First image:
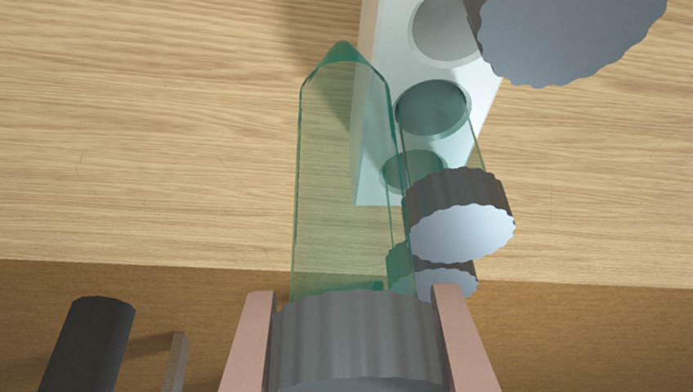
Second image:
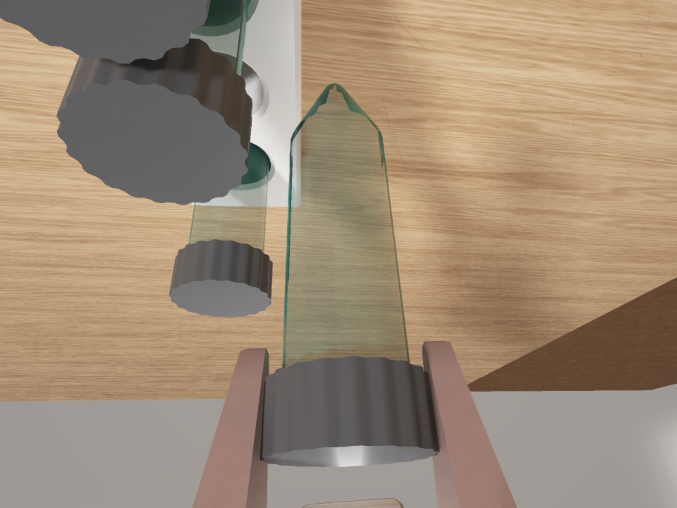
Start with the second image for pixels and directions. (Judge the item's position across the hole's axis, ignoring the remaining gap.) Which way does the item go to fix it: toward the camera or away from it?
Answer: Away from the camera, 10 mm.

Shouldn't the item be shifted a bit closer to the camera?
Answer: No

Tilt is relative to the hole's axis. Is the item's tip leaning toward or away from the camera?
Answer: It's leaning away from the camera.

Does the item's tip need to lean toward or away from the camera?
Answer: It needs to lean toward the camera.

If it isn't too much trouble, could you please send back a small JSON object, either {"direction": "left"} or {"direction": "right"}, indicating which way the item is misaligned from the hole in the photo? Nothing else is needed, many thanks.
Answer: {"direction": "right"}
